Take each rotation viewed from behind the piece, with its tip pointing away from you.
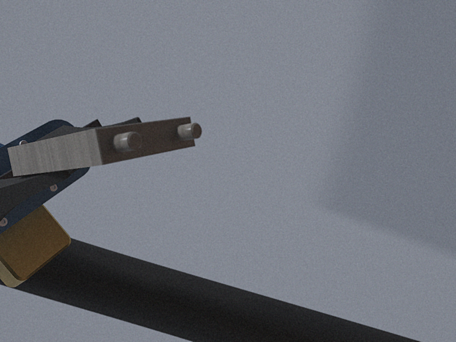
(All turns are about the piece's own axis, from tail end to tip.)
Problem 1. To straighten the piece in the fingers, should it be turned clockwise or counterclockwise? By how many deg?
clockwise, 20°
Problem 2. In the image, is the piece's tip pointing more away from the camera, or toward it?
toward
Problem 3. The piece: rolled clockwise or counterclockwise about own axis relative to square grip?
counterclockwise
